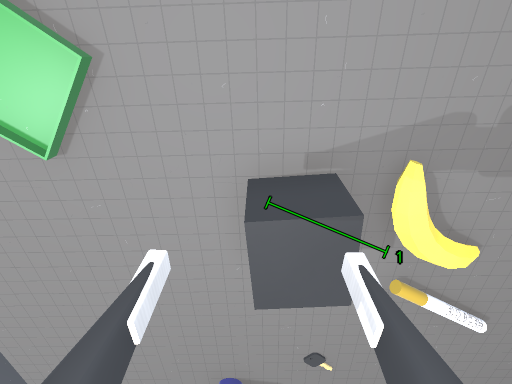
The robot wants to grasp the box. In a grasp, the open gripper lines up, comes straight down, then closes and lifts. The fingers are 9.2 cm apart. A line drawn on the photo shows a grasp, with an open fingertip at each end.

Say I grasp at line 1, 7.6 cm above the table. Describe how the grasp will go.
The fingers miss it, and close on air.
